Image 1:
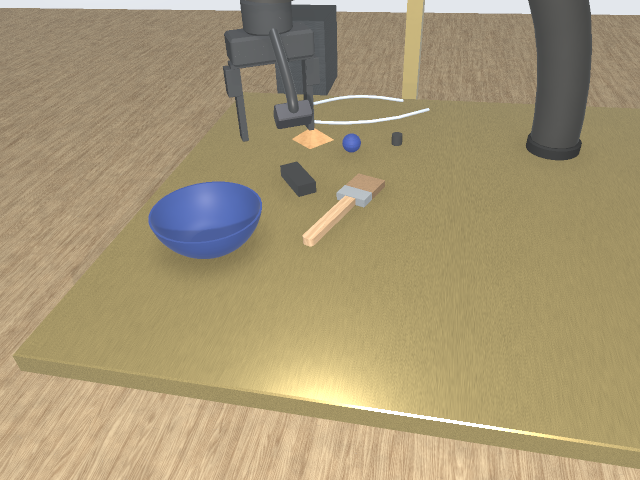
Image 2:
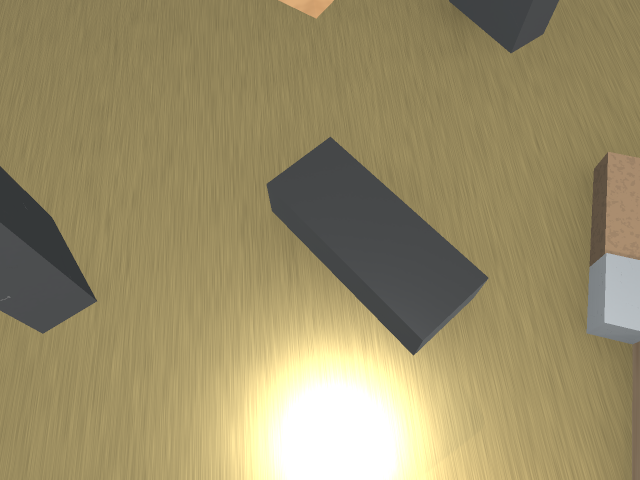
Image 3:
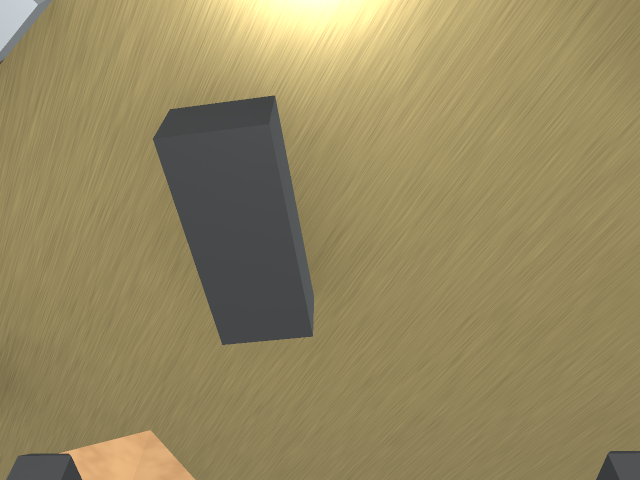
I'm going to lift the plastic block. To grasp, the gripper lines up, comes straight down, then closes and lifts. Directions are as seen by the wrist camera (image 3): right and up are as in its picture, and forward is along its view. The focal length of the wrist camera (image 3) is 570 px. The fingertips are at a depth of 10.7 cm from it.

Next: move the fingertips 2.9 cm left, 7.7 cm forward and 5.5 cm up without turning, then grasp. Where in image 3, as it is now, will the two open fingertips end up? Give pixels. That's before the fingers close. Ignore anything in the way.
(95, 211) and (385, 207)

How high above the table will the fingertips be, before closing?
0.2 cm

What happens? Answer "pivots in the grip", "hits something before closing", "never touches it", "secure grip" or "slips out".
secure grip

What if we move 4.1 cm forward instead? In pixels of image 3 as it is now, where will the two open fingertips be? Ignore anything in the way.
(151, 414) and (515, 412)
